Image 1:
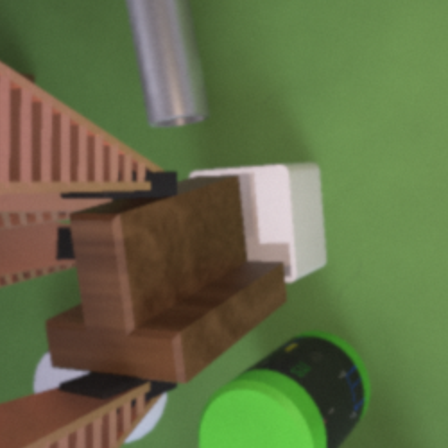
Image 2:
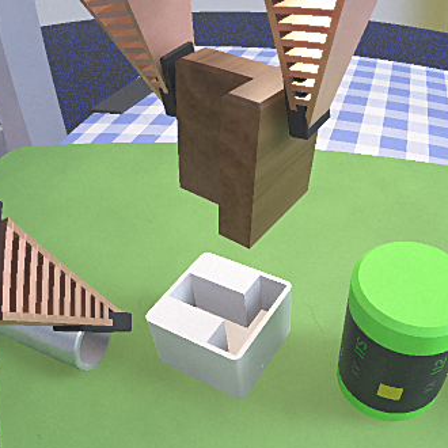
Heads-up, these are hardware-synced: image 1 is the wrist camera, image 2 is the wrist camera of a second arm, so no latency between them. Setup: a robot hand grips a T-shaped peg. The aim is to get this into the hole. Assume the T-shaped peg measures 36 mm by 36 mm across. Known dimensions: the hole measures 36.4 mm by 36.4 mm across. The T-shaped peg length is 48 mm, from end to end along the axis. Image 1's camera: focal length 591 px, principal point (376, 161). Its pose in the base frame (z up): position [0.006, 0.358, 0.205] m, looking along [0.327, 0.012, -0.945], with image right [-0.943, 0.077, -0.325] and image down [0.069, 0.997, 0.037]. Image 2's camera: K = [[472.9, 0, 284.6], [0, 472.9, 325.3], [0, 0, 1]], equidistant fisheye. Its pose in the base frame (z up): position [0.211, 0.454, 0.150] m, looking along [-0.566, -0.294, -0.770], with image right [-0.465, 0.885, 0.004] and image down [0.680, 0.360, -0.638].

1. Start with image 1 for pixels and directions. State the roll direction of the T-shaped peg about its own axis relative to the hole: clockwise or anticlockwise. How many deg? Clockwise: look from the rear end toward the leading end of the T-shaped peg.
clockwise, 3°

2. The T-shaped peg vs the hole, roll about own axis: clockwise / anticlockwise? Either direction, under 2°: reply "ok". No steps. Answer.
clockwise

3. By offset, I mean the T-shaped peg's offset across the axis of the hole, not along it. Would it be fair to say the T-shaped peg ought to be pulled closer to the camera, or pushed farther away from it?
pushed

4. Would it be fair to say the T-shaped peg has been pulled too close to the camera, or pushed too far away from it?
pulled

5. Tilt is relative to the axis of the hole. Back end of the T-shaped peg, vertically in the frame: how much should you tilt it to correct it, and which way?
7°, up

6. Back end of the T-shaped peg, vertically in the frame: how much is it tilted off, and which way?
7°, down

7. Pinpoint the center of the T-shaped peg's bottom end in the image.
(227, 236)

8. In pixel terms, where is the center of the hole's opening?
(241, 225)

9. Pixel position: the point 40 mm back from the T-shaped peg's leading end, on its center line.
(128, 284)

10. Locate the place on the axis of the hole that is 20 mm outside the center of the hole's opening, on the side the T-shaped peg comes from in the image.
(207, 234)

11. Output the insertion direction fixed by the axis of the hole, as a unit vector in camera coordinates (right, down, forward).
[0.33, -0.04, 0.94]

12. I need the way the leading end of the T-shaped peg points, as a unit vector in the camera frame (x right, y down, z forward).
[0.32, -0.15, 0.94]

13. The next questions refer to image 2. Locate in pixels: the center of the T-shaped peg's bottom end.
(234, 199)

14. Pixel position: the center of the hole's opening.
(219, 300)

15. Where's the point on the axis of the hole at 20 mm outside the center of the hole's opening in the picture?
(213, 259)

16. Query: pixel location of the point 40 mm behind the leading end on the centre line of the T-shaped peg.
(239, 91)

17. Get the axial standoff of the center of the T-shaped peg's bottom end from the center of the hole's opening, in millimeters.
33.5 mm

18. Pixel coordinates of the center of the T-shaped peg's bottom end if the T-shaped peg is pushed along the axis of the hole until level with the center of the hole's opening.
(240, 271)

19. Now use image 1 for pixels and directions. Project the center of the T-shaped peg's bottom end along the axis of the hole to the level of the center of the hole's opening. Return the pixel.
(282, 220)
